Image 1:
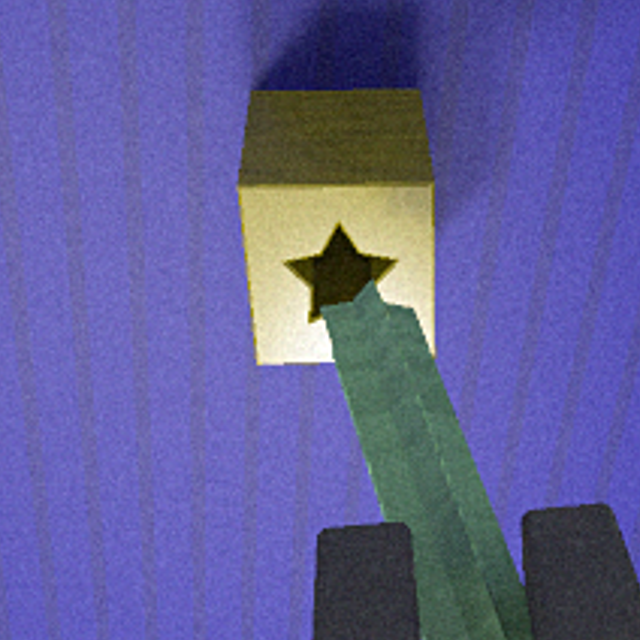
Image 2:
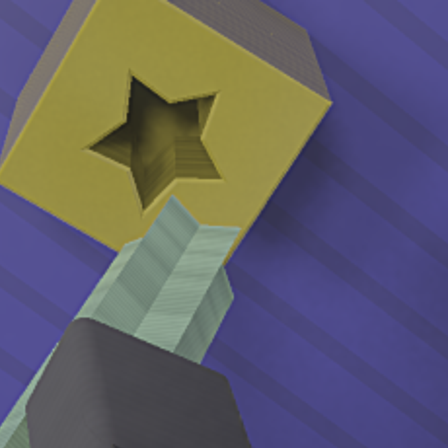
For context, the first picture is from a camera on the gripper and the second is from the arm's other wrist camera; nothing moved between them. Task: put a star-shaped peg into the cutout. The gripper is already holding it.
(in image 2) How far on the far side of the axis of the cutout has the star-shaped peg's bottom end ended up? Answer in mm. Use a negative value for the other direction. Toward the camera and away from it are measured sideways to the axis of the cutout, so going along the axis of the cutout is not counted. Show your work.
Image 2: leading end at [187, 254], cutout at [160, 143]
Image 1: leading end at [365, 320], cutout at [341, 278]
Let g be the gap along the axis, d the offset away from image 2's camera, and s the offset to the right in image 2
s ≈ 2.6 mm
In image 2 it looks 11.2 mm out along the axis: 0.27 g + 0.96 d - 0.02 s = 11.2
In image 1 it looks 5.3 mm out along the axis: 0.45 g - 0.51 d - 0.73 s = 5.3
Solving: g = 22.2 mm, d = 5.5 mm
Answer: +5.5

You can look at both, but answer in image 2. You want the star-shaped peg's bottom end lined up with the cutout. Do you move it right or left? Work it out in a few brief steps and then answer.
Leading end at [187, 254], cutout at [160, 143]
Gap along the axis ≈ 22.4 mm
Pushed straight in, it lands at [184, 189]
Its miss has a component of 23.0 px right
Scale that way ≈ 8.78 px/mm
Offset = 23.0 / 8.78 = 2.6 mm
Answer: left

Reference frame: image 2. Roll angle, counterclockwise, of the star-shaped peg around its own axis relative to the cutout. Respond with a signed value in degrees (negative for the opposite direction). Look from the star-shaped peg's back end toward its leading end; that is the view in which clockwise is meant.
-9

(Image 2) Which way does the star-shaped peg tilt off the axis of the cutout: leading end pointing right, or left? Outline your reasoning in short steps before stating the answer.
Leading end at [187, 254]
10 mm back along its center line: [163, 294]
If it were straight, that would be at [188, 288]
The difference has a component of 25.4 px left
At about 10.22 px/mm, that's 25.4 / 10.22 = 2.5 mm
Its back end leans asin(2.5 / 10) = 14° that way, so its leading end points right
Answer: right

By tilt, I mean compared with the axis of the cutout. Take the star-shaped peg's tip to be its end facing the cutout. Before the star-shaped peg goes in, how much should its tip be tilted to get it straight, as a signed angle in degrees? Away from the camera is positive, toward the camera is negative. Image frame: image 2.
+4°
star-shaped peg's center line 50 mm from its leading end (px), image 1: [467, 611]
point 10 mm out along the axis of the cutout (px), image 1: [342, 311]
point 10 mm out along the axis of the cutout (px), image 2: [160, 168]
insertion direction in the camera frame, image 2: [0.03, -0.48, 0.88]
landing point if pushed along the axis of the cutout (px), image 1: [361, 245]

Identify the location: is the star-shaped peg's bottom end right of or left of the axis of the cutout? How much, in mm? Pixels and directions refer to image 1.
right, 3.0 mm
